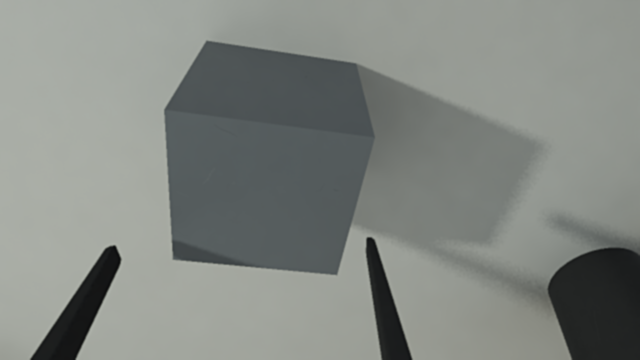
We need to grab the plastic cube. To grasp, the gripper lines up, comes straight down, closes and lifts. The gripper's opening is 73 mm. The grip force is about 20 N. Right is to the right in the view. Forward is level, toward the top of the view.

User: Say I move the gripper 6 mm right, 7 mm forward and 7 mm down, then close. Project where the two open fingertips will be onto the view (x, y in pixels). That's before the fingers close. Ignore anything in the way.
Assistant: [141, 219] and [385, 211]

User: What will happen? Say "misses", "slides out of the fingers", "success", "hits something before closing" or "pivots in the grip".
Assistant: misses

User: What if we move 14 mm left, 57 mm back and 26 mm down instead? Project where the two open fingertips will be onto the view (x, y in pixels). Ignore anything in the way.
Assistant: [146, 303] and [318, 298]

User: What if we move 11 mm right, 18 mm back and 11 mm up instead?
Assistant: [160, 321] and [402, 314]

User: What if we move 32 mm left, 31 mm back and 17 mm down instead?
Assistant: [72, 279] and [269, 273]

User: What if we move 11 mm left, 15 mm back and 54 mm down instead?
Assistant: [150, 184] and [324, 178]

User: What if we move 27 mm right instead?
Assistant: [212, 251] and [458, 243]

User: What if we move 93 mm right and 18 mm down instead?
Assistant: [419, 208] and [636, 201]

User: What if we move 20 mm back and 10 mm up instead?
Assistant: [125, 324] and [365, 316]

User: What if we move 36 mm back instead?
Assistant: [147, 325] and [359, 318]
